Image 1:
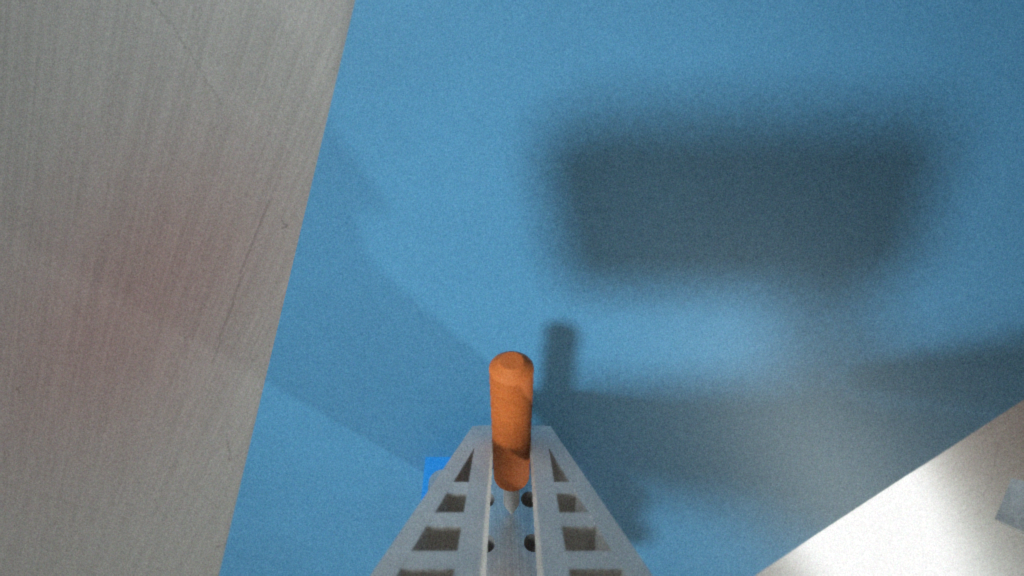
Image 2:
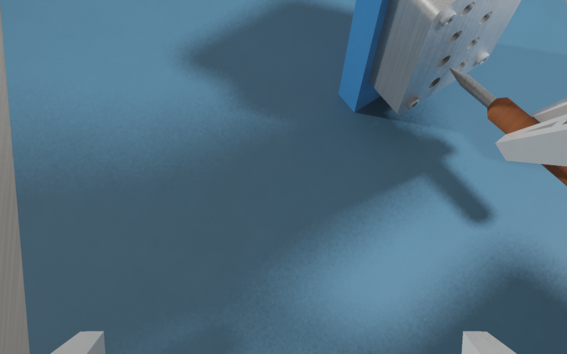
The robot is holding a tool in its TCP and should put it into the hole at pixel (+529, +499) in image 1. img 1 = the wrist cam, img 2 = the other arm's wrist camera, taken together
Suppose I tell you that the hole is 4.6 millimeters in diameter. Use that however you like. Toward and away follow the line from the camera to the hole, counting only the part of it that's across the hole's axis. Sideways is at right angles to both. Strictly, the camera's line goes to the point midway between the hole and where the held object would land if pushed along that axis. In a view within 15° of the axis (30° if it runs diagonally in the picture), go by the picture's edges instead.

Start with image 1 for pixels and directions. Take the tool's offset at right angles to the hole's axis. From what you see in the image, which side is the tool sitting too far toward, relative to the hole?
The left
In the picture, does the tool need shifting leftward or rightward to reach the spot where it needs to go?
It needs shifting rightward.
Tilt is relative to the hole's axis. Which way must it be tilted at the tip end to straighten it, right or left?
left
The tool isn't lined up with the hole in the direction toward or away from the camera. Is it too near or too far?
Too near
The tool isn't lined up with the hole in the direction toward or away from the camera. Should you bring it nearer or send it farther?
Farther
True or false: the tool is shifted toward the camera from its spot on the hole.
True
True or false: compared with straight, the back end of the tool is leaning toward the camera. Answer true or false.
true
